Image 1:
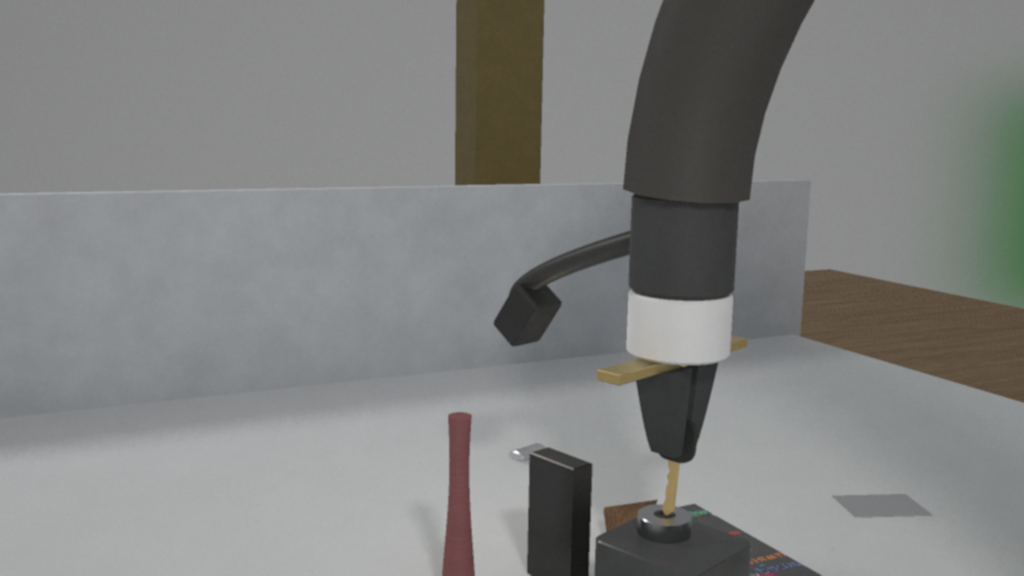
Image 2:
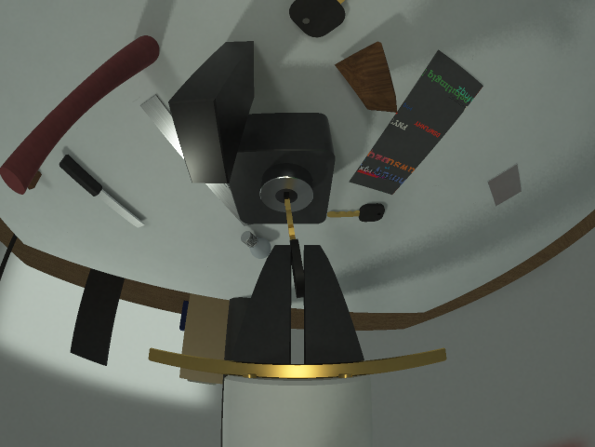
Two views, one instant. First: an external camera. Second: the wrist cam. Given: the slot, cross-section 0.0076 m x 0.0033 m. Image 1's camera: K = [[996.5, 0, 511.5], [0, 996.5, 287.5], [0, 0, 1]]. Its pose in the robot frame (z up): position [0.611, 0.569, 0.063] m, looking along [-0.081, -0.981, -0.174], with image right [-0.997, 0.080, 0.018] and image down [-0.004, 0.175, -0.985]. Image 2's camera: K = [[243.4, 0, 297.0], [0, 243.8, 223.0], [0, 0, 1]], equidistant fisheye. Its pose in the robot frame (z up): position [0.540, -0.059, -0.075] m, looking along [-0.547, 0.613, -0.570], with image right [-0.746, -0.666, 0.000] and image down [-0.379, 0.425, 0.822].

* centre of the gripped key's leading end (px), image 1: [667, 514]
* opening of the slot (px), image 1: [664, 514]
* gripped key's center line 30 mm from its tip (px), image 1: [673, 464]
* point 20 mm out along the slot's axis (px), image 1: [666, 482]
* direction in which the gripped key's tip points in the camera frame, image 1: [-0.10, 0.99, 0.07]
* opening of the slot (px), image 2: [286, 196]
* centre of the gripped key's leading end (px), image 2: [286, 198]
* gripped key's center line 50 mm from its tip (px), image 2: [298, 278]
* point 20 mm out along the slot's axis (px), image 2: [285, 224]
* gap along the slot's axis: 0.3 mm
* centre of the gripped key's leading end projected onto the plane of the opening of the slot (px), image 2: [286, 198]
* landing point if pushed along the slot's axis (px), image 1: [667, 515]

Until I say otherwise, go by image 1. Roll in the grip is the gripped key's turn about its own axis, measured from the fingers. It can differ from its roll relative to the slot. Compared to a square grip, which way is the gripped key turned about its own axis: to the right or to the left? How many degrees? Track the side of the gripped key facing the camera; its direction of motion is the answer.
0°

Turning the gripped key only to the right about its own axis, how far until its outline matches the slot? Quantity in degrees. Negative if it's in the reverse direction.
0

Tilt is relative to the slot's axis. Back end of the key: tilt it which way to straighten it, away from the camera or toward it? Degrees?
Toward the camera, 7°

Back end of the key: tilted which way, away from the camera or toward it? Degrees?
Away from the camera, 7°

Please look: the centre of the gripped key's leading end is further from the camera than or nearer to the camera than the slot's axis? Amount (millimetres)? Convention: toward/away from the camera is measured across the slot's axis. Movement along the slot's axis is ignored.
nearer, 1.0 mm

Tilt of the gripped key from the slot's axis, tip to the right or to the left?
left

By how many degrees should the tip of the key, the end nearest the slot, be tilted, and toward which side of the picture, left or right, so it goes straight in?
4° to the right

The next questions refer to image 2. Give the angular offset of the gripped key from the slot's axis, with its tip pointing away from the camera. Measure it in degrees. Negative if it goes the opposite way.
1

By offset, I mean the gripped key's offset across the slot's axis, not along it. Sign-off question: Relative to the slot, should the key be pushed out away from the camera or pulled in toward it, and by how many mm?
In toward the camera, 1.9 mm
